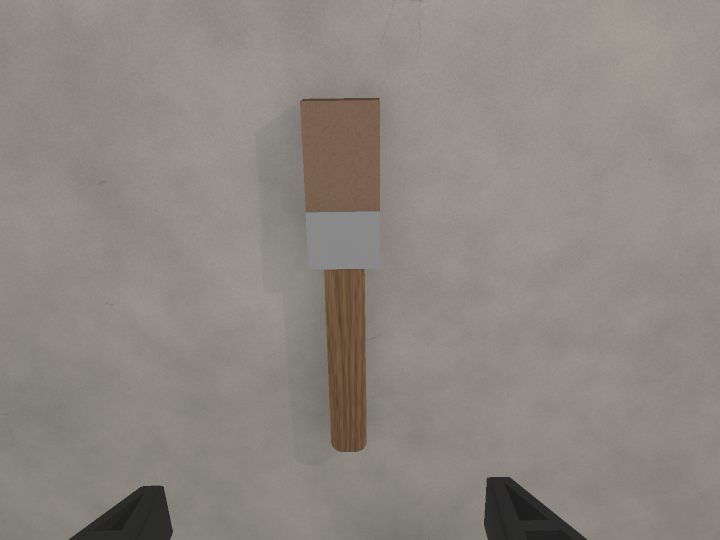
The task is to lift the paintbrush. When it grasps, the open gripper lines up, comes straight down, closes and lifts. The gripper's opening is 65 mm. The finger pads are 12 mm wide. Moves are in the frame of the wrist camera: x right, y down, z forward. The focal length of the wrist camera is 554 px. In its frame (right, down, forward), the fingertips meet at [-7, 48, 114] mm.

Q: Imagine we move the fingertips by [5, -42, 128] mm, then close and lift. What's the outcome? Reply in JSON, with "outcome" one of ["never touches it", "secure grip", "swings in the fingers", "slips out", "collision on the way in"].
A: {"outcome": "never touches it"}
